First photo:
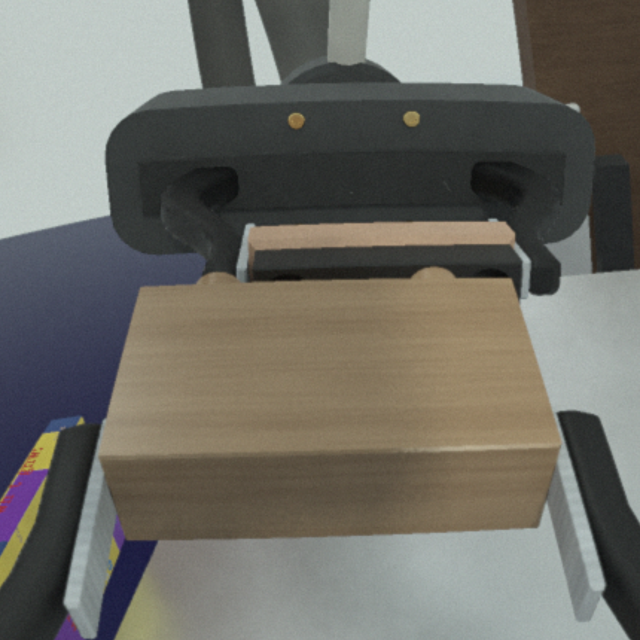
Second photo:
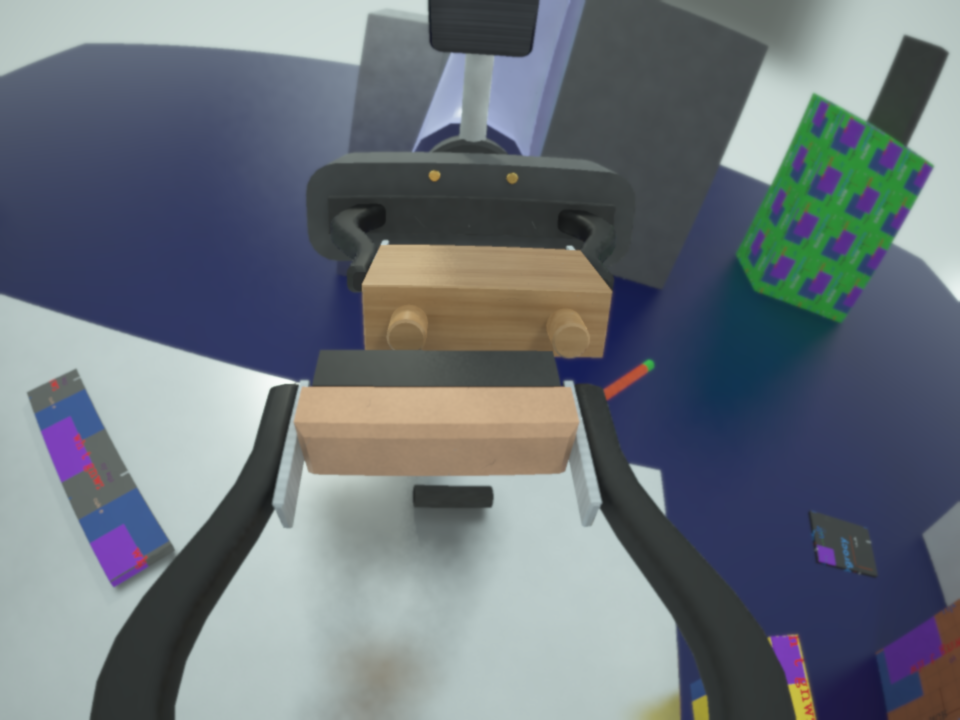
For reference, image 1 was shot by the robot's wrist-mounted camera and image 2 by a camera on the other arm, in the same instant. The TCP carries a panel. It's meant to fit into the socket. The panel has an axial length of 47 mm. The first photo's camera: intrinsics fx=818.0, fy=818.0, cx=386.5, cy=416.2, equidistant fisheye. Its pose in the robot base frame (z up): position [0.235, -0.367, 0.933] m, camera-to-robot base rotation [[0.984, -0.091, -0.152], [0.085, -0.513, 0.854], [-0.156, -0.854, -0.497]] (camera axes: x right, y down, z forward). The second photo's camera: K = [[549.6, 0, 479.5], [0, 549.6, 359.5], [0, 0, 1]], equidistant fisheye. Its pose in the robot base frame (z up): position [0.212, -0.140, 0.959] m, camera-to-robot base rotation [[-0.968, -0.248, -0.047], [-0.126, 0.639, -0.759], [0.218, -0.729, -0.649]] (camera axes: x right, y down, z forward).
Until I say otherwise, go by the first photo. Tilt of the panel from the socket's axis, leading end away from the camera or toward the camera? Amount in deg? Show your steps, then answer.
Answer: If it were straight, the panel would be seen about 20° from end-on
It's seen about 36° from end-on
Its back end leans 36 - 20 = 16° away from the camera, so its leading end points toward the camera
So: toward, 16 deg
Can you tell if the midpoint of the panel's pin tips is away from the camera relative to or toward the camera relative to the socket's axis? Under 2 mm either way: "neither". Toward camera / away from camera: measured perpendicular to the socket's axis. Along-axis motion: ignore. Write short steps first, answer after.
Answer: The first photo: leading end at (325, 287), socket at (389, 295)
The second photo: leading end at (489, 340), socket at (436, 370)
Let g be the gap along the axis, d the offset away from the first photo's camera, and s the offset to the right in the first photo
s ≈ -10.9 mm
In the first photo it looks -4.5 mm out along the axis: 0.37 g + 0.92 d + 0.09 s = -4.5
In the second photo it looks 6.8 mm out along the axis: 0.69 g - 0.72 d + 0.13 s = 6.8
Solving: g = 5.6 mm, d = -6.1 mm
So: toward
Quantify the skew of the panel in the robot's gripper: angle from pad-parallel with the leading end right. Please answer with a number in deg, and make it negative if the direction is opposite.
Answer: 0
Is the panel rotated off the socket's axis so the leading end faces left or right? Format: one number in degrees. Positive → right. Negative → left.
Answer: +4
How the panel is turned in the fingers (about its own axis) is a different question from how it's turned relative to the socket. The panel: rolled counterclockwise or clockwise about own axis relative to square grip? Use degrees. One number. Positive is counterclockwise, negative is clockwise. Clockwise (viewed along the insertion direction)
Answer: 0
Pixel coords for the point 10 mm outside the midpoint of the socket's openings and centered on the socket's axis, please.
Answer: (395, 316)
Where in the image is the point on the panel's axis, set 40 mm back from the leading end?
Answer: (330, 457)
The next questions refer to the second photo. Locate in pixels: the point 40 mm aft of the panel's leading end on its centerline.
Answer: (481, 282)
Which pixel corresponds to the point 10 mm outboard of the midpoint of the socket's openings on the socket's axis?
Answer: (436, 341)
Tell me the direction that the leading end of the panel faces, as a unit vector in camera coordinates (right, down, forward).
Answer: [0.04, 0.45, -0.89]
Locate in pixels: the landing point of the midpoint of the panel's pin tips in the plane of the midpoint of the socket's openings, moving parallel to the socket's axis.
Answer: (491, 356)
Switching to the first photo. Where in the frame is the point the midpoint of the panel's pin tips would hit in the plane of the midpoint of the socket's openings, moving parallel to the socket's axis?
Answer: (324, 277)
